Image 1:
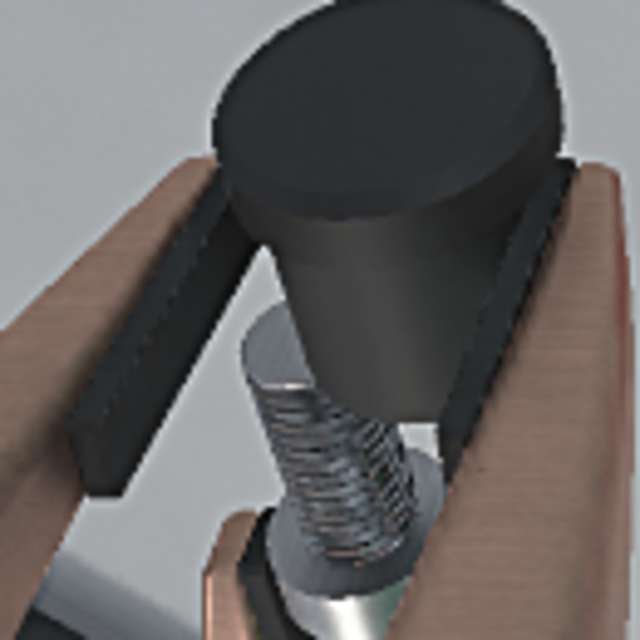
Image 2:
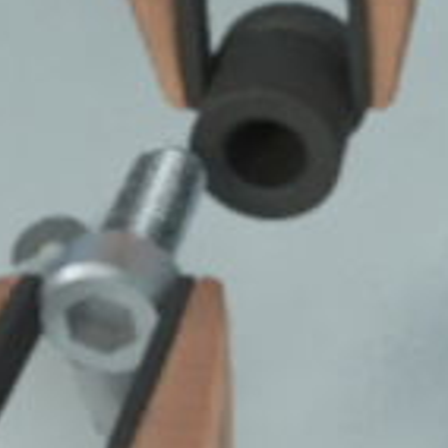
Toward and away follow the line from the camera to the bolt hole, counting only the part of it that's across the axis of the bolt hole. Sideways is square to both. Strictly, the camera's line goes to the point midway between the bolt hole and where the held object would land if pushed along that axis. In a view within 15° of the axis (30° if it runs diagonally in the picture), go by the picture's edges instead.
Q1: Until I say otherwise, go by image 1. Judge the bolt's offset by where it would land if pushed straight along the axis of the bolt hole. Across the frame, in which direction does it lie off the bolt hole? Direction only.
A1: left
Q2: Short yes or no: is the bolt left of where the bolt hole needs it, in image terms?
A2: Yes
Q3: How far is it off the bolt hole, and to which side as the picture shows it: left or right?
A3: 10 mm to the left
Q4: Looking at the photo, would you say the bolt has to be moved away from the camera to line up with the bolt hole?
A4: No
